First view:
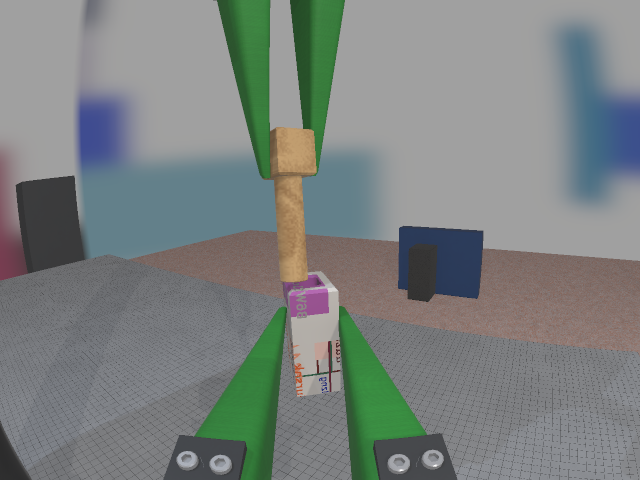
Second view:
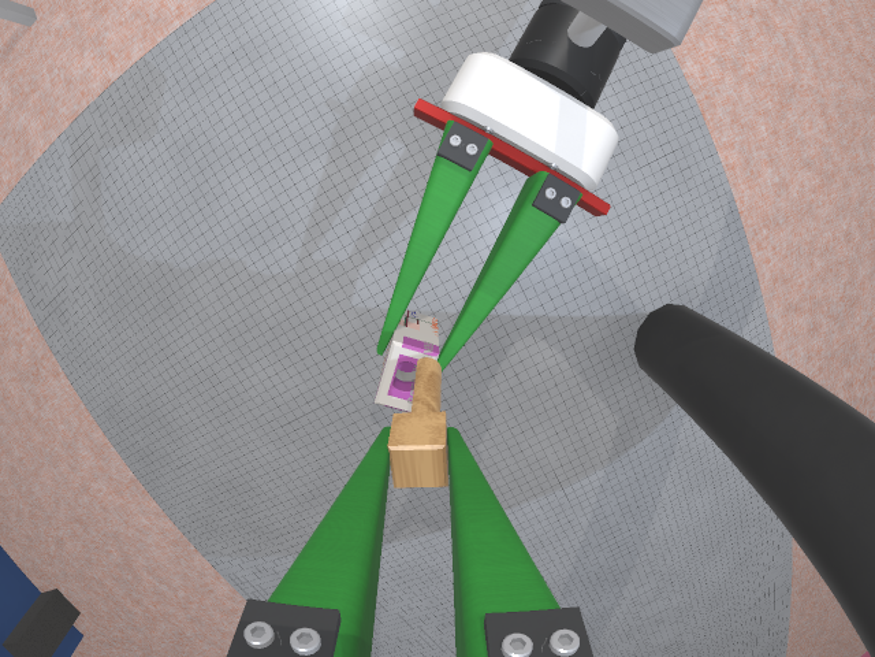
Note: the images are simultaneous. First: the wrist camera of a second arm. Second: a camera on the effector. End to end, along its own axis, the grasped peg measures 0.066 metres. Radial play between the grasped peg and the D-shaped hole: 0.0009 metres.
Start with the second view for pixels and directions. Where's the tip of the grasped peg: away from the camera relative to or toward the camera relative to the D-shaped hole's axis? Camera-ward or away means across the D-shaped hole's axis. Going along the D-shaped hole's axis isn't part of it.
Toward
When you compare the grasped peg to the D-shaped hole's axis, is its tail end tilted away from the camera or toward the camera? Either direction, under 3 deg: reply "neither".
Away
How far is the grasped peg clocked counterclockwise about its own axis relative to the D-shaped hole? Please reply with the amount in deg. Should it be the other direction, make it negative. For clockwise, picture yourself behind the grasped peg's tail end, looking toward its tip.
+21
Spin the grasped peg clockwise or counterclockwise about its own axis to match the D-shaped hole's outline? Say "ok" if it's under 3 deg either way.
Clockwise
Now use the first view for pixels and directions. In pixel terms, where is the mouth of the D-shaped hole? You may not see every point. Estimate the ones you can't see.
(309, 281)
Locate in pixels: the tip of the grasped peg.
(294, 279)
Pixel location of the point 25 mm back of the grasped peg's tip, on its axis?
(291, 223)
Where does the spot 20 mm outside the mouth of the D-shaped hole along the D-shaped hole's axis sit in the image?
(307, 239)
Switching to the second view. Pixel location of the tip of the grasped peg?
(426, 370)
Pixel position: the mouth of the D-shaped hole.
(405, 377)
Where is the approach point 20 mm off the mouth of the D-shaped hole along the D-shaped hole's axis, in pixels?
(403, 397)
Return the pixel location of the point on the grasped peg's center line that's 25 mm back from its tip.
(424, 401)
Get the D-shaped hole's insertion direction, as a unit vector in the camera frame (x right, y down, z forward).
[0.01, -0.31, 0.95]
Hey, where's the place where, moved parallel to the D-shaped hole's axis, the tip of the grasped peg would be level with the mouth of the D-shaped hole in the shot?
(426, 366)
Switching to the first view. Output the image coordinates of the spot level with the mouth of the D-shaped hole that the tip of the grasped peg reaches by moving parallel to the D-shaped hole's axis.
(295, 287)
